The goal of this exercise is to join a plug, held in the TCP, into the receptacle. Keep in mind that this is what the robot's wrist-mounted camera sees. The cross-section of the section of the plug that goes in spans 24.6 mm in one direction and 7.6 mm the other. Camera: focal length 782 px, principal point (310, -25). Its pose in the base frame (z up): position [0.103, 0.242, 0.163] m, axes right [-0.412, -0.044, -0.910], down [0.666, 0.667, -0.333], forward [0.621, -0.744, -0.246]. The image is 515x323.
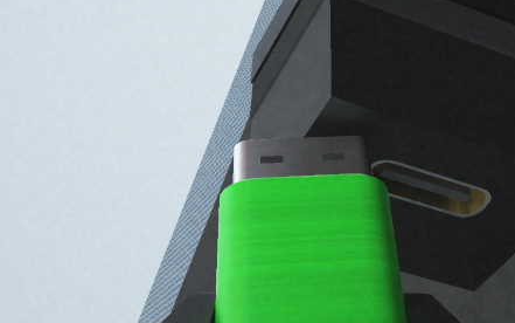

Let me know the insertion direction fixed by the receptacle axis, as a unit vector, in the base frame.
[0.08, -1.00, 0.00]
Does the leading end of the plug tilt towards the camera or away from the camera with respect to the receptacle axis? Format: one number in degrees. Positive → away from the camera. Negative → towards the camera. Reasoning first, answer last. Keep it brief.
Leading end at (301, 149)
30 mm back along its center line: (310, 310)
If it were straight, that would be at (297, 304)
The difference has a component of 7.0 px away from the camera
At about 3.5 px/mm, that's 7.0 / 3.5 = 2.0 mm
Its back end leans asin(2.0 / 30) = 4° that way, so its leading end points towards the camera
Answer: -4
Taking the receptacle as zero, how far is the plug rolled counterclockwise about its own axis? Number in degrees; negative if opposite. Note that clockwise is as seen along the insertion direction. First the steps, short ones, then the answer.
Across its leading end, its midline runs from (234, 152) to (368, 146)
Matched to the receptacle, that would run from (238, 135) to (361, 163)
So it's rolled about 24° counterclockwise
Answer: +24
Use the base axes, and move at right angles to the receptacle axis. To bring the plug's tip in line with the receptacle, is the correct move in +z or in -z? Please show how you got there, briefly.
Move right ≈ 23.2 mm, along [-0.48, -0.04, -0.87]
Move away from the camera ≈ 16.6 mm, along [0.87, 0.07, -0.48]
z: 23.2 × -0.87 + 16.6 × -0.48 = -28.2 mm
Answer: -z
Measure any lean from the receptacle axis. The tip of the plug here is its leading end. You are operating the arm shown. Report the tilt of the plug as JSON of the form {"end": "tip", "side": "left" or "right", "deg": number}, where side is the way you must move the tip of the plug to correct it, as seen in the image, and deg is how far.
{"end": "tip", "side": "right", "deg": 3}
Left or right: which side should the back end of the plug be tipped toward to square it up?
Left
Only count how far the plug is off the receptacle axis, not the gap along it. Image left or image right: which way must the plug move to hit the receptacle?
Image right
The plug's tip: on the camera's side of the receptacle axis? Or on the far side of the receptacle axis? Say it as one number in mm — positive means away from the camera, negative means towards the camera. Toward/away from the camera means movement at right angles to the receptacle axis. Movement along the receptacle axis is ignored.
-16.6
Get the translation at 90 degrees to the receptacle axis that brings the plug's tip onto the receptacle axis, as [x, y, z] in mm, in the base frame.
[3.2, 0.3, -28.3]
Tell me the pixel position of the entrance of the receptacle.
(426, 189)
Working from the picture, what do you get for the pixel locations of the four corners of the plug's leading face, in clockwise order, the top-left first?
(232, 139), (369, 133), (367, 159), (235, 165)
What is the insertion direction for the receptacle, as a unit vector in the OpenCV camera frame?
[0.01, -0.61, 0.79]
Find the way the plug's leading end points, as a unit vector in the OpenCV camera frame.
[-0.05, -0.66, 0.75]
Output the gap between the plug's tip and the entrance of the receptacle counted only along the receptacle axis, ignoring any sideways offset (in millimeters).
2.6 mm
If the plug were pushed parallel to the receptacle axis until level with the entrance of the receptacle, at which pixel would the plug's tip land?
(301, 138)
